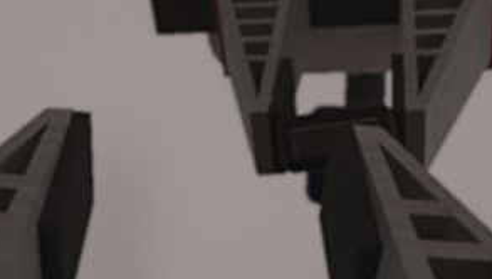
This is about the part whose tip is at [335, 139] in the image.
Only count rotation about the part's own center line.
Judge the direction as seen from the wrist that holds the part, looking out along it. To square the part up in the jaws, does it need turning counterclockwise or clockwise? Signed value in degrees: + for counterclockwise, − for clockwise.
8
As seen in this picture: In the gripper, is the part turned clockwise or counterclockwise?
Counterclockwise
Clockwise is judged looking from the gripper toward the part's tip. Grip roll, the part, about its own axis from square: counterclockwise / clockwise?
Clockwise
